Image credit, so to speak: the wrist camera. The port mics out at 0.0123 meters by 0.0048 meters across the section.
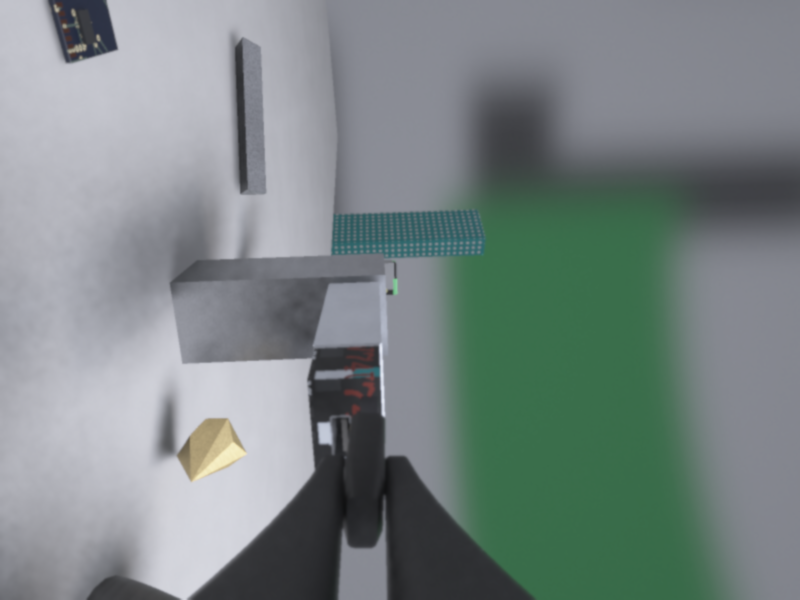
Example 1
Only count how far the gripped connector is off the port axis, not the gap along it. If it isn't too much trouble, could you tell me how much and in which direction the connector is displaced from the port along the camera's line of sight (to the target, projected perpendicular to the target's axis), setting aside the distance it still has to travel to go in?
8.9 mm toward the camera

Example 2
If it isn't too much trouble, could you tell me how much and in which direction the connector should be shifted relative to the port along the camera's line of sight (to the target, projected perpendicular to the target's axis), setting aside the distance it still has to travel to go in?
8.9 mm away from the camera

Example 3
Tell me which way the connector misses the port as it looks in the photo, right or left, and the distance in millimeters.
Right, 7.0 millimeters

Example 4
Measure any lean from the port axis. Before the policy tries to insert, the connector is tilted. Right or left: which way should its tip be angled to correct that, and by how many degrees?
Left, 2 degrees

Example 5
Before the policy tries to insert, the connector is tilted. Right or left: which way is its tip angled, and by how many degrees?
Right, 2 degrees

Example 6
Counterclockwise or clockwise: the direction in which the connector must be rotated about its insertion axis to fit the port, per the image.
counterclockwise
